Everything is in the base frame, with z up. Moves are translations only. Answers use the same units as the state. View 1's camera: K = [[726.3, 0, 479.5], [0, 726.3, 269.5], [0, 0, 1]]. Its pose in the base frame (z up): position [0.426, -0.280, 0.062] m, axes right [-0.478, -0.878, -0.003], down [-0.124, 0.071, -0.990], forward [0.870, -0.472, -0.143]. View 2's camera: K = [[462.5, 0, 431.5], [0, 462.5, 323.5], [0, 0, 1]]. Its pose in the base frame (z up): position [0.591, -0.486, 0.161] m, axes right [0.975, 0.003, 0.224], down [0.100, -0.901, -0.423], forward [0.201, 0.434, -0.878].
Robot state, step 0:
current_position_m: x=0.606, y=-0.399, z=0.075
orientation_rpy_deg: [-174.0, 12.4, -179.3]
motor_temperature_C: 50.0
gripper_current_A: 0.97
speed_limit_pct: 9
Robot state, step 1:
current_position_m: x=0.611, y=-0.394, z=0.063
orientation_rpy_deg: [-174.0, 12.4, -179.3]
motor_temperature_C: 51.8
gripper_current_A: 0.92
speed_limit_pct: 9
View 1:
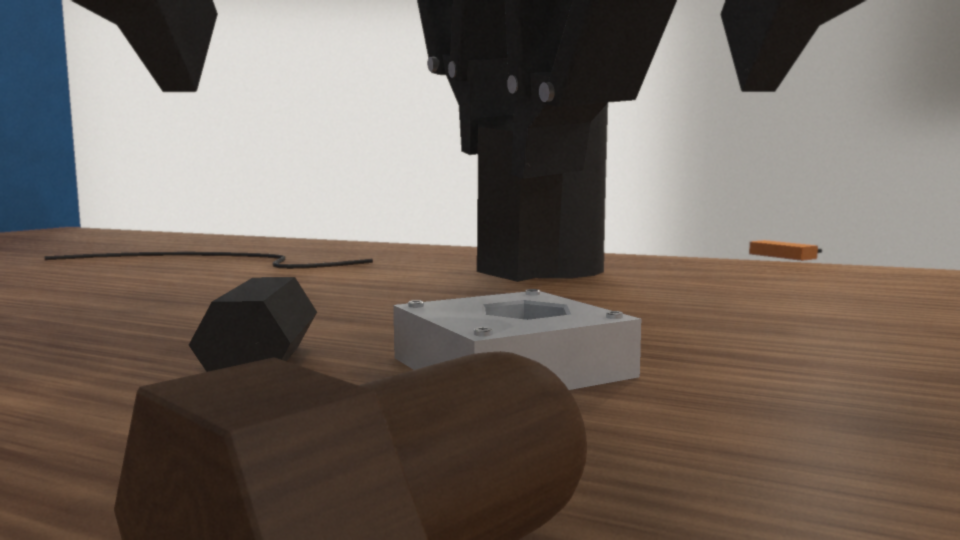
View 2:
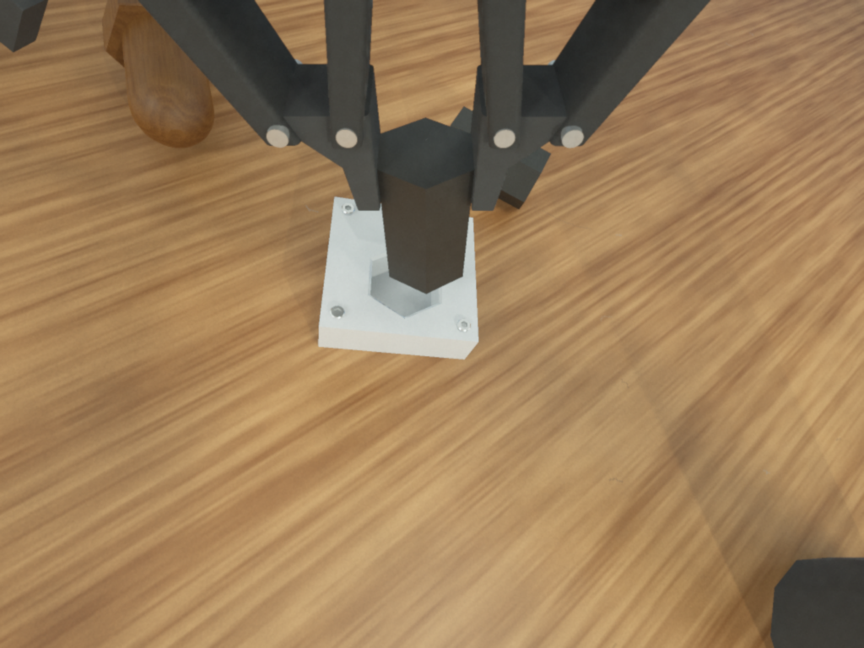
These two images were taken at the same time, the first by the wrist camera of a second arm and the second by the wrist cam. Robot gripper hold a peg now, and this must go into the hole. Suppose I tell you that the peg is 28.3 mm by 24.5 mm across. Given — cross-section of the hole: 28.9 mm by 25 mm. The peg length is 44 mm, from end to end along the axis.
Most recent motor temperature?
51.8 C
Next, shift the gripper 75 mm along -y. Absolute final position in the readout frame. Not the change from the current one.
x=0.611, y=-0.469, z=0.063
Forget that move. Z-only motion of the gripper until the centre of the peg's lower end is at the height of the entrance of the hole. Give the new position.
x=0.611, y=-0.394, z=0.049
